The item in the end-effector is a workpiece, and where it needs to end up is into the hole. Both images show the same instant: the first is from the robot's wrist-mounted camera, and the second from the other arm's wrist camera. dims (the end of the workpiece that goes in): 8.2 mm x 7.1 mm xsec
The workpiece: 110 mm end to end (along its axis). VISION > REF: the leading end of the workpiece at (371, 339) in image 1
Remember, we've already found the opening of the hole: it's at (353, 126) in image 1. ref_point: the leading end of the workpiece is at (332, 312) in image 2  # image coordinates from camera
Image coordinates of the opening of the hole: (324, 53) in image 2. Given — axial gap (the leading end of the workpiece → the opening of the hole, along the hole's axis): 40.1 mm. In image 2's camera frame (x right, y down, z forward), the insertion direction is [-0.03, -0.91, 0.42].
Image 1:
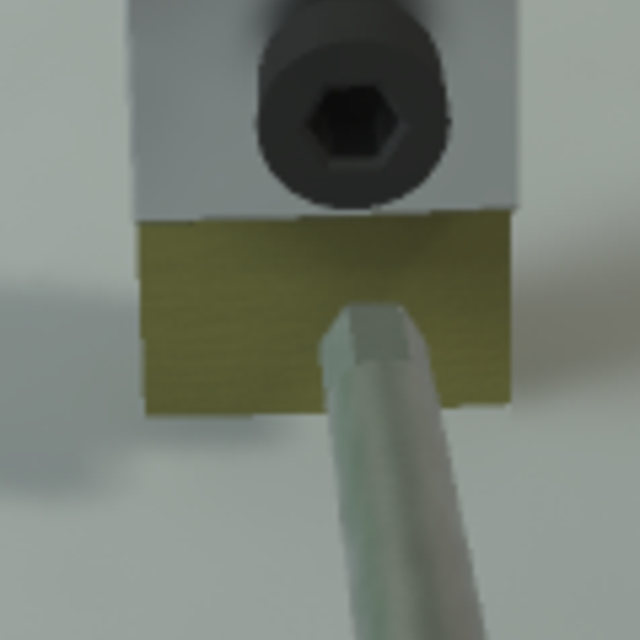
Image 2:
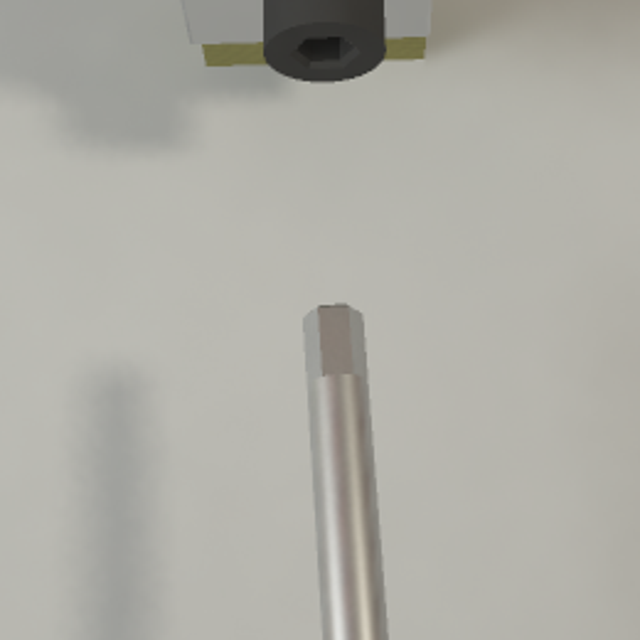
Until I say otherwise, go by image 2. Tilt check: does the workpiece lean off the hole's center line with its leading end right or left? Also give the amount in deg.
left, 2 deg
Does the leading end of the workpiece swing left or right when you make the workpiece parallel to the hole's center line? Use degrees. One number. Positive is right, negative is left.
+2
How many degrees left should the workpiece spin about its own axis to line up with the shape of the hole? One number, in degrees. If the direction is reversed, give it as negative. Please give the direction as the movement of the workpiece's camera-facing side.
+2
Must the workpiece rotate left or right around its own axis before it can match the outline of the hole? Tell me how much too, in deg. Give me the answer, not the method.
left, 2 deg
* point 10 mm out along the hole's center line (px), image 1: (357, 173)
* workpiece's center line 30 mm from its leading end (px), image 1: (406, 554)
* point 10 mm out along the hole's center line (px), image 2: (326, 114)
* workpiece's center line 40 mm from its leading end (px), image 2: (353, 615)
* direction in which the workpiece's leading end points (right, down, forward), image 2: [-0.07, -0.90, 0.42]
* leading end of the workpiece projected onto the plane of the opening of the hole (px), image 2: (325, 53)
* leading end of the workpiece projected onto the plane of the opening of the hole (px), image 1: (355, 126)
